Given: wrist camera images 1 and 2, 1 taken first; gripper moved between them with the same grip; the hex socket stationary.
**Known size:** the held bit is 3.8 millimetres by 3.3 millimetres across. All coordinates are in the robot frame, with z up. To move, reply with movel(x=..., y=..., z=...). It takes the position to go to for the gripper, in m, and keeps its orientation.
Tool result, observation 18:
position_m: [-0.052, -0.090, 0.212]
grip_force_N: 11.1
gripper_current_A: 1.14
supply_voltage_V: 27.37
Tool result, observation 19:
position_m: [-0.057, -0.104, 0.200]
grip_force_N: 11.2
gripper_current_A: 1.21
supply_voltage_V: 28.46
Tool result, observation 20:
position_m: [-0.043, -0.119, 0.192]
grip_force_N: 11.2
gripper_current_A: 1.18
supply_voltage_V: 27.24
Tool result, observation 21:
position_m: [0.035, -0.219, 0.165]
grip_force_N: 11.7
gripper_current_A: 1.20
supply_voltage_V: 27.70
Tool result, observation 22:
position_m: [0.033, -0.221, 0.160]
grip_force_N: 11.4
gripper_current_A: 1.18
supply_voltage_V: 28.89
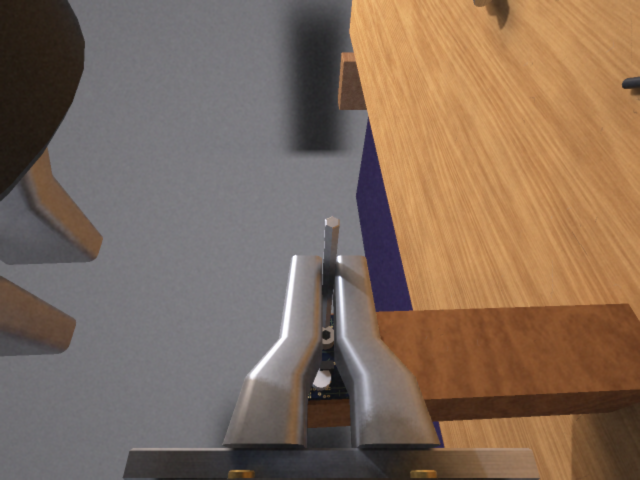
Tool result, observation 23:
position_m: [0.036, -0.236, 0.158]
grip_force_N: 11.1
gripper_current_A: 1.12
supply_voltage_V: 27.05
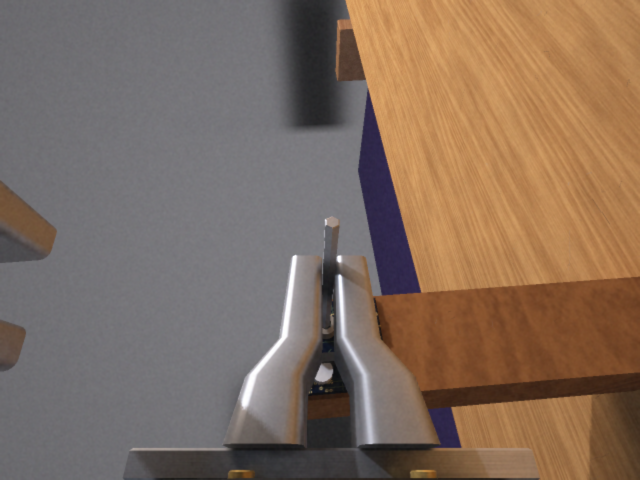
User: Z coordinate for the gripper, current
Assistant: 0.158
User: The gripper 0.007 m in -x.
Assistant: movel(x=0.029, y=-0.236, z=0.158)
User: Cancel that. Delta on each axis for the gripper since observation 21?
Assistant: [0.001, -0.017, -0.007]
